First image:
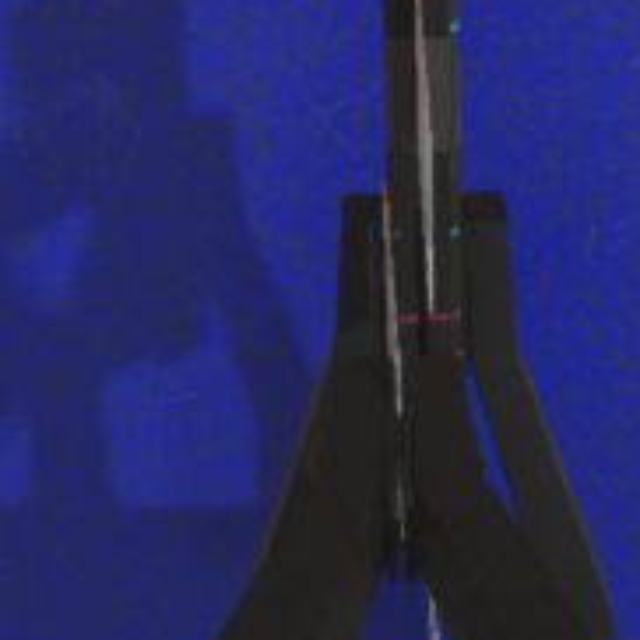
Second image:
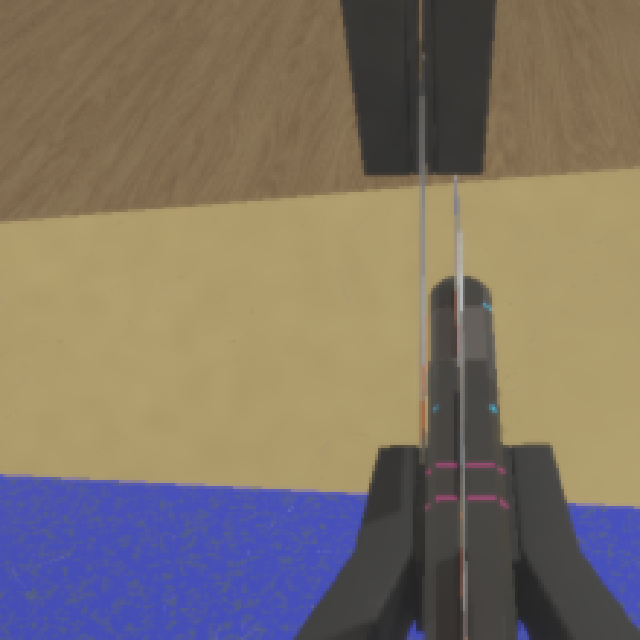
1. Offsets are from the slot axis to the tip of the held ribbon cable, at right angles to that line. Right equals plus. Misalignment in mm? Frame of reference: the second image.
-5 mm
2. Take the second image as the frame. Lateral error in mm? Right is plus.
-5 mm
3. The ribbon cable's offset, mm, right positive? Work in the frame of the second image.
-5 mm
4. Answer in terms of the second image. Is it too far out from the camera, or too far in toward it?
Too far out from the camera, 7 mm.
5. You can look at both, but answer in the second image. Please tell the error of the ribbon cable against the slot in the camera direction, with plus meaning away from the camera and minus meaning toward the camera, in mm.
+7 mm
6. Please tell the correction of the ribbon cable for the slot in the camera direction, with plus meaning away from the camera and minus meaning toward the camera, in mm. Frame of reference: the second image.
-7 mm
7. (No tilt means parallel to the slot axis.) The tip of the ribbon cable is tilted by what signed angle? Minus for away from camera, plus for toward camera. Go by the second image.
+2.1°
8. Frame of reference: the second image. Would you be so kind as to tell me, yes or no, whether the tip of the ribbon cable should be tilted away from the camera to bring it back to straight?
Yes
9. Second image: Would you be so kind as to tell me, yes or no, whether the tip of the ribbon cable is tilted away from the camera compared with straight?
No
